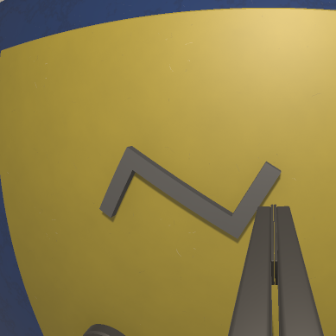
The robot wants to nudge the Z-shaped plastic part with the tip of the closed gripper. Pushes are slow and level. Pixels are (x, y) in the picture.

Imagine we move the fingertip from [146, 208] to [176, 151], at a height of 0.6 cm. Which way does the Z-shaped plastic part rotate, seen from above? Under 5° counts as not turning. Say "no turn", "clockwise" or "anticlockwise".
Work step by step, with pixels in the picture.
In the picture, it goes mostly up.
The center of mass is at [181, 191].
The push's line passes left of the center of mass.
Pushing up, left of the center of mass, turns it clockwise.
Answer: clockwise
